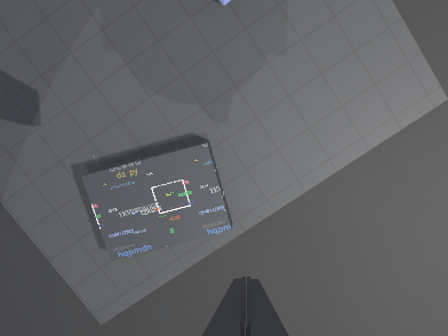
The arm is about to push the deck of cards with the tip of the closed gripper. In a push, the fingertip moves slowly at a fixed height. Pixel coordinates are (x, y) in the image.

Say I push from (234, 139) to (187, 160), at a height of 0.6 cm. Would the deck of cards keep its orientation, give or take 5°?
No.
